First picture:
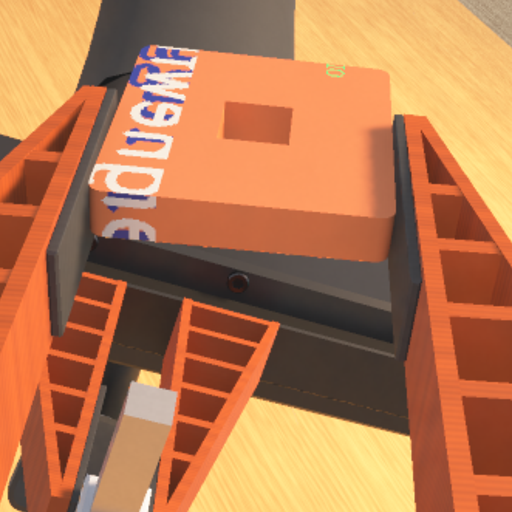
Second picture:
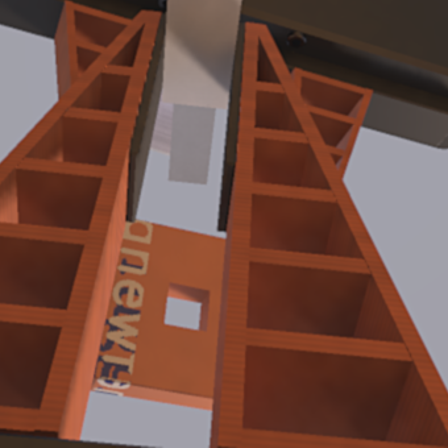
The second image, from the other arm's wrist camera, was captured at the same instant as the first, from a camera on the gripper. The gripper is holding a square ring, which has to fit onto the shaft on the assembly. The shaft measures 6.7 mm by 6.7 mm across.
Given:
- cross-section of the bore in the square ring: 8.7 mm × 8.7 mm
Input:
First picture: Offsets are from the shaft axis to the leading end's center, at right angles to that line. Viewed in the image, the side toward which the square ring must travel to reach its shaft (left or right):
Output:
Left
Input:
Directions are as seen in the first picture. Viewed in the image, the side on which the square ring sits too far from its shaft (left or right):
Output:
Right
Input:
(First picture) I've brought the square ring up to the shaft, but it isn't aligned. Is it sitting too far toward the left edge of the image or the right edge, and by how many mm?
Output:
The right edge, 2 mm
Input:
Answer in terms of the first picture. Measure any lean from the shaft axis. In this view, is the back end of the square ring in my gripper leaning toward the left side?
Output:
Yes
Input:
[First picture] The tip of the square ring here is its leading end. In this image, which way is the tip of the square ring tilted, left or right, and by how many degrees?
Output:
Right, 13.1 degrees
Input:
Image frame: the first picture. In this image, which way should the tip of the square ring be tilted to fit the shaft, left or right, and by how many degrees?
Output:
Left, 13.1 degrees
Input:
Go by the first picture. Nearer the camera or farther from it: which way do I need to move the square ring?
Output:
Nearer the camera.
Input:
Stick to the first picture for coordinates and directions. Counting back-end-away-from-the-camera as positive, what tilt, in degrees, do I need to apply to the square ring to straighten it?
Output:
7.2 degrees
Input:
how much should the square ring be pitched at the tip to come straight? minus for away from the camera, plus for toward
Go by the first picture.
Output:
+7.2°
